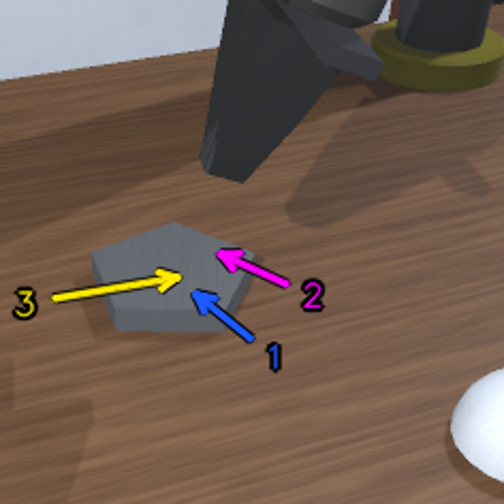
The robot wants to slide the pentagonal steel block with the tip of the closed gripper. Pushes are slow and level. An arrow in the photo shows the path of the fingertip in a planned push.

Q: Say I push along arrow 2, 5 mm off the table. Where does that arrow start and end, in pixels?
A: From (286, 283) to (221, 254)

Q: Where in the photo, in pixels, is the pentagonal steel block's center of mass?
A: (172, 278)

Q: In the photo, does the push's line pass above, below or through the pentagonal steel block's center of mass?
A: Above it

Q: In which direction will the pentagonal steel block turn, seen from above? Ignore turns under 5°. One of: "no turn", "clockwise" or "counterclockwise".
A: counterclockwise
